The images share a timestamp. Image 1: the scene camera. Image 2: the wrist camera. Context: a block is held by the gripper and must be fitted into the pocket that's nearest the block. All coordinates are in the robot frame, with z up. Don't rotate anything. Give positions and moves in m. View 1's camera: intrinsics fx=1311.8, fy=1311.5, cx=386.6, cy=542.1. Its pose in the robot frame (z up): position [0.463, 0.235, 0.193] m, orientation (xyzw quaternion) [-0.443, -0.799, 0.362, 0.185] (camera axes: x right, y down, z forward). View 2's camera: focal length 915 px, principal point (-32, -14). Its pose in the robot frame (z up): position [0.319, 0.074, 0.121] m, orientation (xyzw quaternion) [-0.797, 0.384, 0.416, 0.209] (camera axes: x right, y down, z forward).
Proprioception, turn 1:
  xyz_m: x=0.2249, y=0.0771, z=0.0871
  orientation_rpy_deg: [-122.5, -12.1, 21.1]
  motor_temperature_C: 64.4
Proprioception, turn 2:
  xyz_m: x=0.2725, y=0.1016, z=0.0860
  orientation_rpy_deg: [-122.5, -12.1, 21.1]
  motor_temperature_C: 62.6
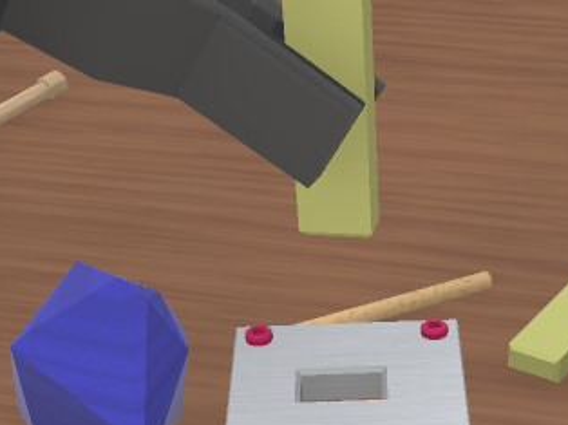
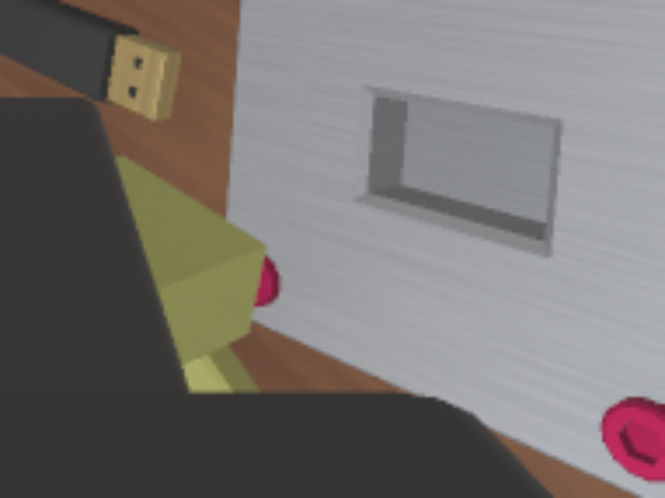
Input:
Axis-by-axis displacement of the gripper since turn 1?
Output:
x=0.0476, y=0.0245, z=-0.0011

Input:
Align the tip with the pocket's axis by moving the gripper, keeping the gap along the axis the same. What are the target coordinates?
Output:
x=0.2754, y=0.1019, z=0.0860

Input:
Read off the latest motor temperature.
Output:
62.6 C

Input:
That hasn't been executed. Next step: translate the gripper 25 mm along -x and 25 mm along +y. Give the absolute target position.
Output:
x=0.2475, y=0.1266, z=0.0860
